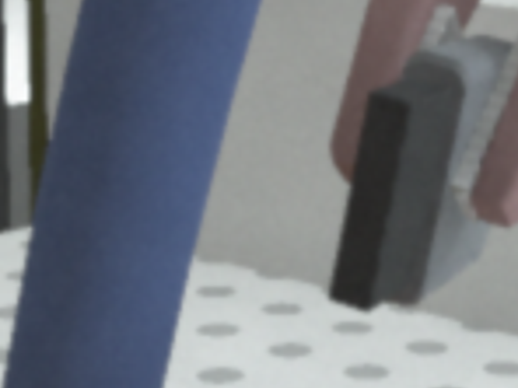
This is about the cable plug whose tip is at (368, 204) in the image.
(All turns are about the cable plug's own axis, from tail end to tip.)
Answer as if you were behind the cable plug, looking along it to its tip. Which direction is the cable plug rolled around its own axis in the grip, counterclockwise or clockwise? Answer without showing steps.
counterclockwise
